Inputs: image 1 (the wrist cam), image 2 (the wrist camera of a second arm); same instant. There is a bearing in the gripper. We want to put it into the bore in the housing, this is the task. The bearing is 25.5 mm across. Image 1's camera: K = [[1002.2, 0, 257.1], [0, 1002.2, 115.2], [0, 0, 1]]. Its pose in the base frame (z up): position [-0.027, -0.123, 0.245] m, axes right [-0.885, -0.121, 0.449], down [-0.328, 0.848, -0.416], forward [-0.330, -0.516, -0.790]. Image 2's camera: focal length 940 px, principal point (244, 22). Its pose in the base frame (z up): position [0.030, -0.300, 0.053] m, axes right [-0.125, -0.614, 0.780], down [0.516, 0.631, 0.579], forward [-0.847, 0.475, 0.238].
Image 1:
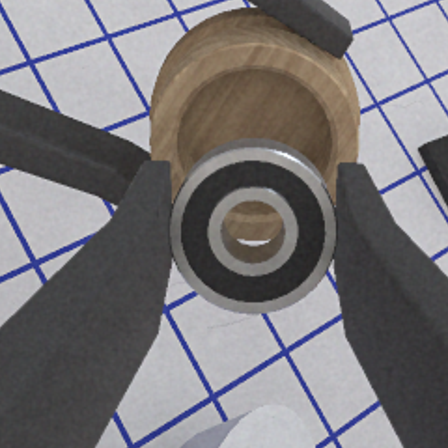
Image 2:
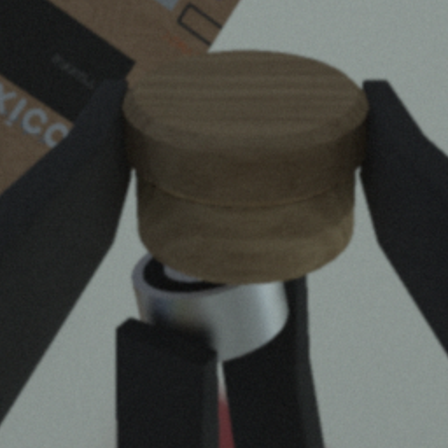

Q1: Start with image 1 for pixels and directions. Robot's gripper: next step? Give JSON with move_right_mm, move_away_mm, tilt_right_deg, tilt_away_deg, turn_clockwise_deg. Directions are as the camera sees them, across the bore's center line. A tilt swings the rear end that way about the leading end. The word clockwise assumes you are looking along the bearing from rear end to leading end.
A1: {"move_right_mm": 0.0, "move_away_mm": -8.4, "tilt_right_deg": 0, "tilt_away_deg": 12, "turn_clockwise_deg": 0}
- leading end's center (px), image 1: (253, 216)
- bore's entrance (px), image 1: (254, 145)
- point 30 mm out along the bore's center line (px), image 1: (253, 217)
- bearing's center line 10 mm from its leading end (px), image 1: (253, 229)
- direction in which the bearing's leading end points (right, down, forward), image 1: [0.01, -0.10, 0.99]
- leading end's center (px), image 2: (204, 260)
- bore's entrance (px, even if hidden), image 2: (245, 223)
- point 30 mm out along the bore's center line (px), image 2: (245, 373)
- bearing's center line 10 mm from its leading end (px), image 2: (214, 313)
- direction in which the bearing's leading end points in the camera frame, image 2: [-0.17, -0.96, -0.21]
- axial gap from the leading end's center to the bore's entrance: 0.0101 m
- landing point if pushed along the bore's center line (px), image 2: (203, 209)
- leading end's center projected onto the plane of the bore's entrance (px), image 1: (254, 192)
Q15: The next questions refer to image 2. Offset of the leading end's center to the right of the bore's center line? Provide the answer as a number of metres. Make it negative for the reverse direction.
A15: -0.0071
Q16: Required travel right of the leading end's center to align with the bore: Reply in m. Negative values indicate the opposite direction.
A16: 0.0071
